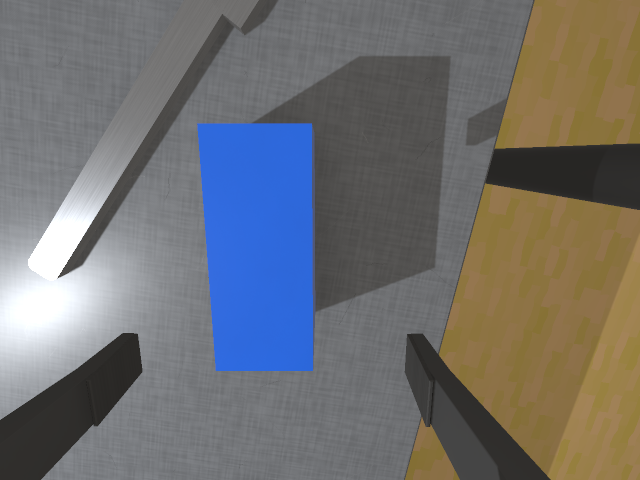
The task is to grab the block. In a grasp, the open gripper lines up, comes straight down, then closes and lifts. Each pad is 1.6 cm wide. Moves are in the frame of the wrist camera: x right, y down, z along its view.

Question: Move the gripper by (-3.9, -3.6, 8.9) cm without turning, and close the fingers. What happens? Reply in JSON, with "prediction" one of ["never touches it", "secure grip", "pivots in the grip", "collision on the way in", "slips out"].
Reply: {"prediction": "collision on the way in"}
